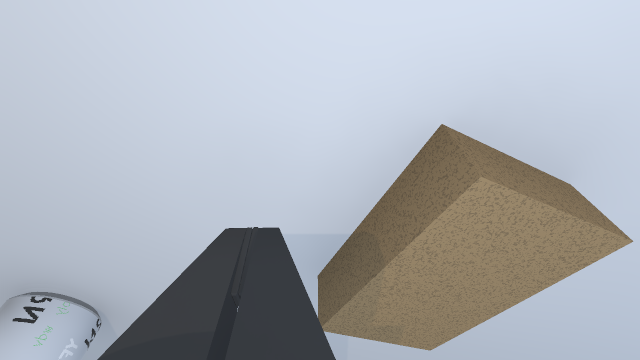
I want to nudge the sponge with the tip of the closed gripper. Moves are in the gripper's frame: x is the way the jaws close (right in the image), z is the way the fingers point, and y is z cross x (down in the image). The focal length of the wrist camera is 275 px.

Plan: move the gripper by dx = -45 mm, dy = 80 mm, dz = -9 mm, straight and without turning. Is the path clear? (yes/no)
yes

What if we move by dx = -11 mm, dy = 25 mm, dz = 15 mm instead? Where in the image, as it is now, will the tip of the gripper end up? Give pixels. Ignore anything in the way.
(245, 243)

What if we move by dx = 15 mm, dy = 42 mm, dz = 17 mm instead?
(302, 262)

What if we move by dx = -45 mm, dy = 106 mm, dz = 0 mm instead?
(205, 349)
